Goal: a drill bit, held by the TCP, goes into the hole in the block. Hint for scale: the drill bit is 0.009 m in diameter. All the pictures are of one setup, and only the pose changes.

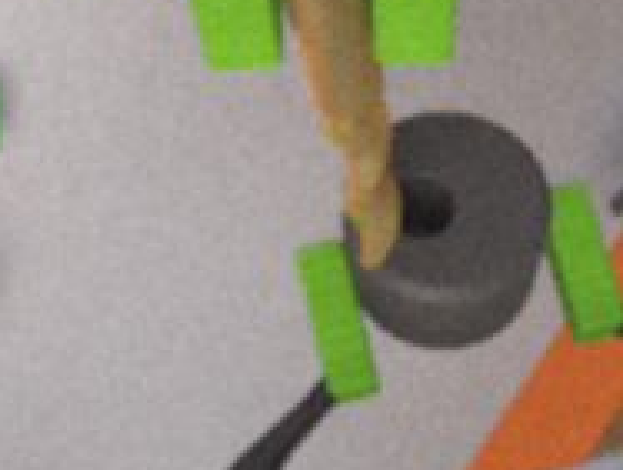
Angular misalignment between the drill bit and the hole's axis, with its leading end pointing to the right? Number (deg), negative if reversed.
3
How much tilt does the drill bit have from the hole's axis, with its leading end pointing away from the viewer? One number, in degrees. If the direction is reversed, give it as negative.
0
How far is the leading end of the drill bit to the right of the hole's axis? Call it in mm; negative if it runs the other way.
-6.8
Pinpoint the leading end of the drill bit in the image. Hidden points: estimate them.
x=375, y=241
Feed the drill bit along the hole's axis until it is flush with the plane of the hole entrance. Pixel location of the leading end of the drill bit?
x=375, y=242
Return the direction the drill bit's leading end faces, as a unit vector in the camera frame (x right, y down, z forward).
[0.08, 0.29, 0.95]
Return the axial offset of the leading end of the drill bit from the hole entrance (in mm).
0.3

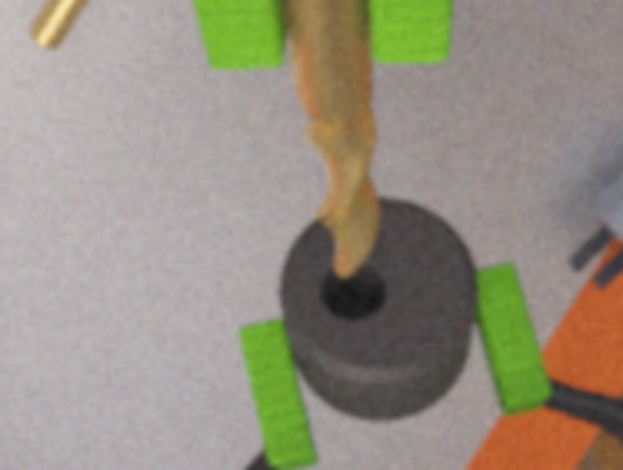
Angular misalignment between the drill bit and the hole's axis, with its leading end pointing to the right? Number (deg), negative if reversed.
0
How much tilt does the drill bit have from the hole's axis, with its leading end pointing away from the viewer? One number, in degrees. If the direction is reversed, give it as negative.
0
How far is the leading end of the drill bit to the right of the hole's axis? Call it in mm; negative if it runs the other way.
0.0
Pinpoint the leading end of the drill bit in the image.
x=350, y=250
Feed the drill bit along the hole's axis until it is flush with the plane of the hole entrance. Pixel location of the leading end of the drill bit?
x=353, y=289
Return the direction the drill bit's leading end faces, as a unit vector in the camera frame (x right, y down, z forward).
[0.03, 0.32, 0.95]
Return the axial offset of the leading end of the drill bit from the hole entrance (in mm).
15.5

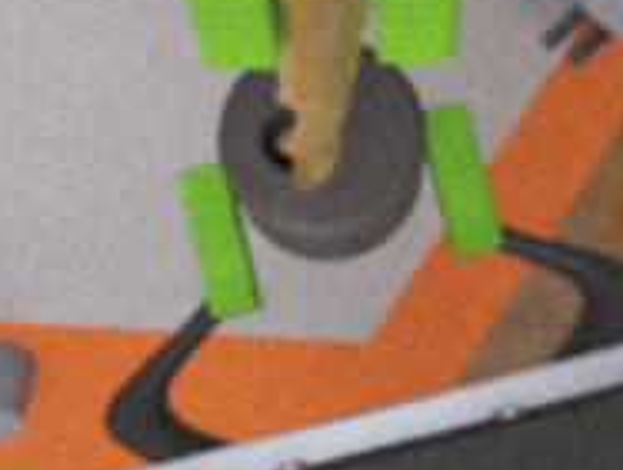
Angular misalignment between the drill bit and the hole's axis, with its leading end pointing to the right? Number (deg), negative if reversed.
-5
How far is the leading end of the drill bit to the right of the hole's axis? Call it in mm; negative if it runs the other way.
0.7
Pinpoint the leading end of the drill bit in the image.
x=307, y=164
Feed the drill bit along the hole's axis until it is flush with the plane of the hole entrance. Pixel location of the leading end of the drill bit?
x=307, y=164
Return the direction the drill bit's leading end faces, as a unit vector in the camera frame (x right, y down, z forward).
[-0.07, 0.09, 0.99]
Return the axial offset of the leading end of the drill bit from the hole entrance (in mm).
0.4

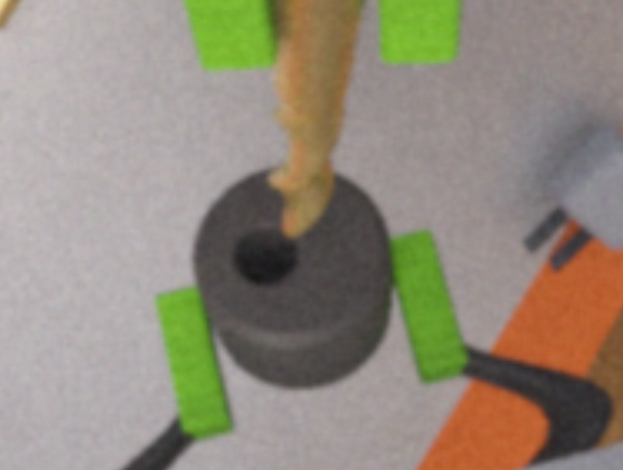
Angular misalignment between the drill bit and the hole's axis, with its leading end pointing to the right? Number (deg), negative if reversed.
-5
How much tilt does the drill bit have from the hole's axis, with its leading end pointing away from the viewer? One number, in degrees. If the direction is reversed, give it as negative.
8
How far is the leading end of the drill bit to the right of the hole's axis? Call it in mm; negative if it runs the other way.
6.3
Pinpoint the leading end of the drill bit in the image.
x=297, y=209
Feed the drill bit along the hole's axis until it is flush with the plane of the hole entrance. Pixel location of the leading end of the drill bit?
x=304, y=245
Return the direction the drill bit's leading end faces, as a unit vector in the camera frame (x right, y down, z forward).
[-0.08, 0.21, 0.98]
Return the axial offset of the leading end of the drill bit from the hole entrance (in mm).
13.7
